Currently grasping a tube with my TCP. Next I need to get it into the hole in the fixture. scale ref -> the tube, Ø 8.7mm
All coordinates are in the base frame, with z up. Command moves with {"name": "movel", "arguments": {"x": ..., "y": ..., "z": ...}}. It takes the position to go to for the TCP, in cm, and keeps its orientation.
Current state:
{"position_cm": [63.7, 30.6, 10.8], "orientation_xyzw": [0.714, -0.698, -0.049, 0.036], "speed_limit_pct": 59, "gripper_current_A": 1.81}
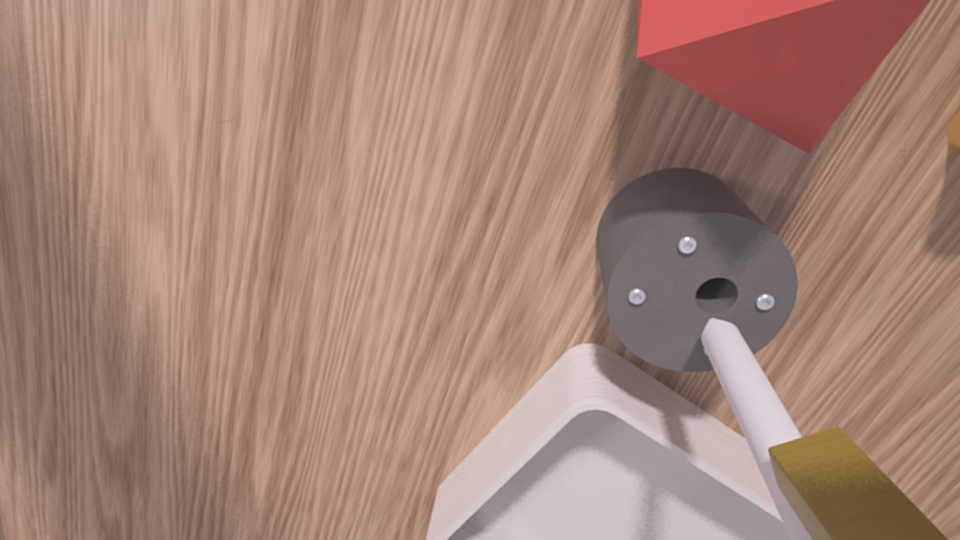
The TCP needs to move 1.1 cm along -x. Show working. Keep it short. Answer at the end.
Now at [63.7, 30.6, 10.8]
Move by [-1.1, 0.0, 0.0]
x: 63.7 - 1.1 = 62.6
y: 30.6 + 0.0 = 30.6
z: 10.8 + 0.0 = 10.8
Answer: {"name": "movel", "arguments": {"x": 62.6, "y": 30.6, "z": 10.8}}

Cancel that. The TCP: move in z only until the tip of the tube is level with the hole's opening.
{"name": "movel", "arguments": {"x": 63.7, "y": 30.6, "z": 10.1}}
